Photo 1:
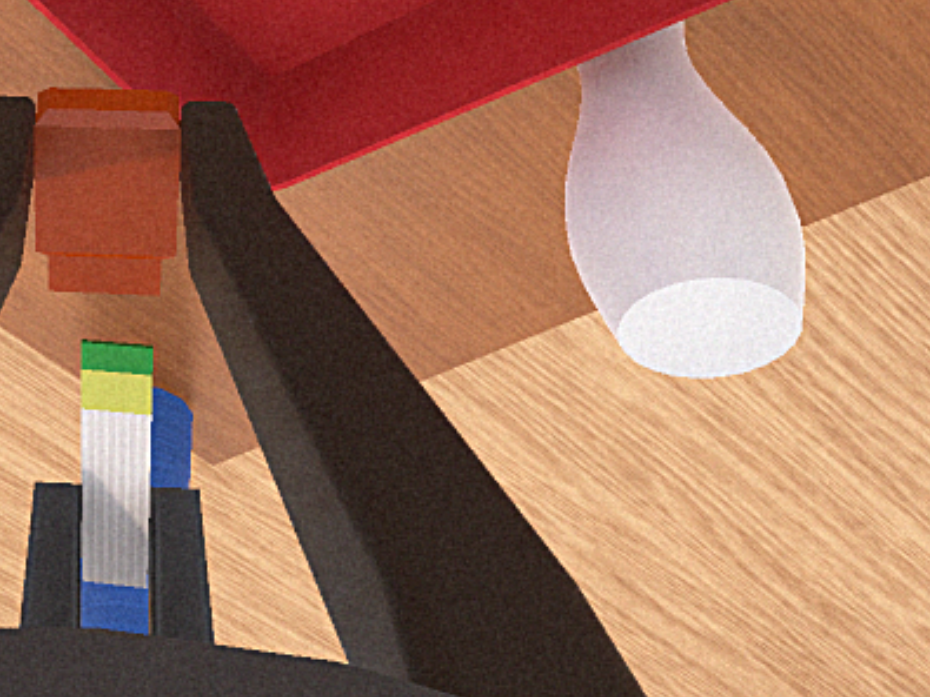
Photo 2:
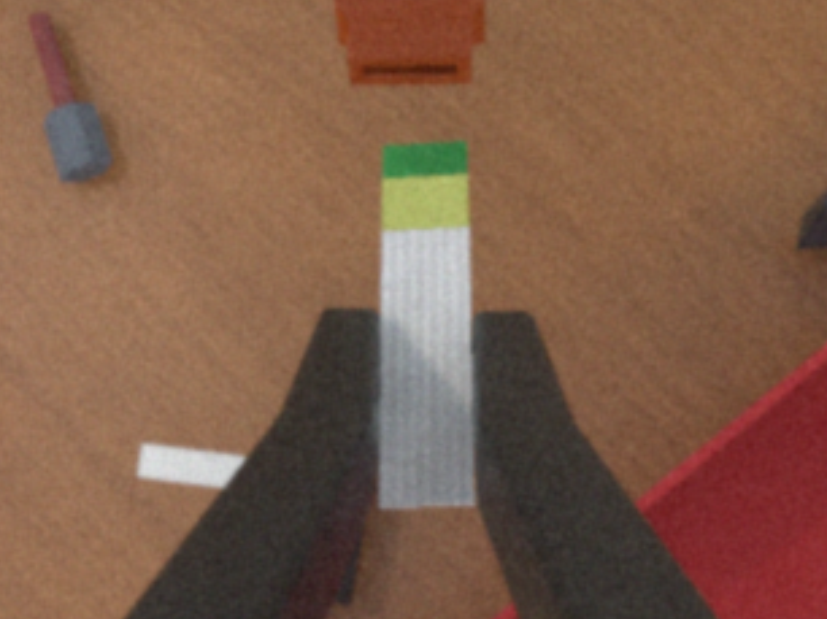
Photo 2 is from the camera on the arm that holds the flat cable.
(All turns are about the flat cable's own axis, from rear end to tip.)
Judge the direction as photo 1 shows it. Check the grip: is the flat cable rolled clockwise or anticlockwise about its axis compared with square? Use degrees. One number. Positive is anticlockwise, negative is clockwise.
-6
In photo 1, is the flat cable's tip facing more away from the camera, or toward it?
toward
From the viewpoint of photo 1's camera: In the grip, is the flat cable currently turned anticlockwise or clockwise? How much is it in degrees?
6° clockwise
